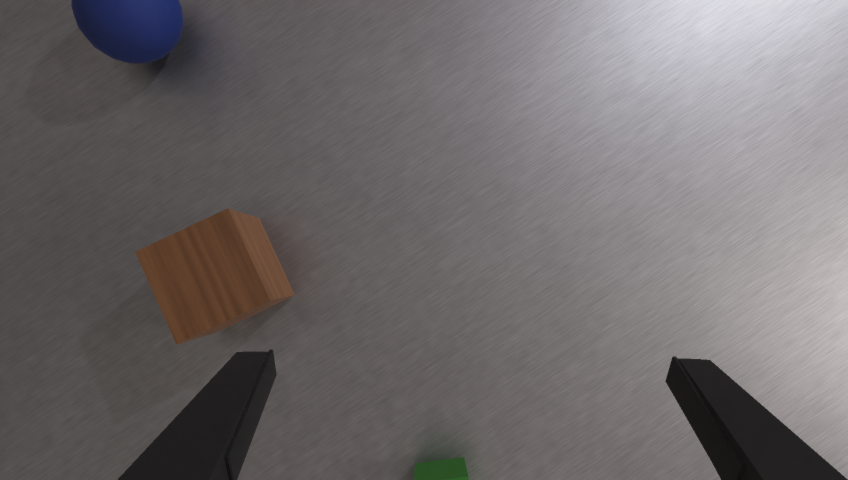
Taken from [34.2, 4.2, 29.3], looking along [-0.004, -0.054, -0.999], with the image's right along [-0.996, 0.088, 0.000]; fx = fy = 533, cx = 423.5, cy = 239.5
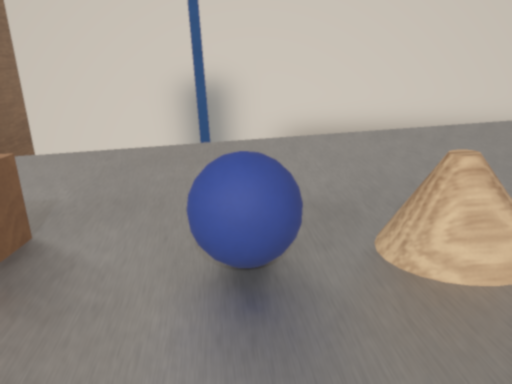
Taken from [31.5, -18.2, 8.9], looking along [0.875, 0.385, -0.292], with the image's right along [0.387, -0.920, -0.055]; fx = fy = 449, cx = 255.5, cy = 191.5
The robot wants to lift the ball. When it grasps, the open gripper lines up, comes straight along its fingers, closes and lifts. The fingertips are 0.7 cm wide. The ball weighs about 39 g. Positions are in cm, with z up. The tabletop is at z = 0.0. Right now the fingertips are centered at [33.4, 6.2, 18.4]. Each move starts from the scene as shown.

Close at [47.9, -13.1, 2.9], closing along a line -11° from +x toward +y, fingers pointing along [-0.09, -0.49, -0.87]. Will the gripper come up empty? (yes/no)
yes

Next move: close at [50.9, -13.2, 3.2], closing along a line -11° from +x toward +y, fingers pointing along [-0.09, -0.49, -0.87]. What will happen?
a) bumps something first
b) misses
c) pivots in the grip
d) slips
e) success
a

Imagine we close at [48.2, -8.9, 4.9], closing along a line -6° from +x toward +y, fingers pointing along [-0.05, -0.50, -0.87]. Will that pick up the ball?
No.
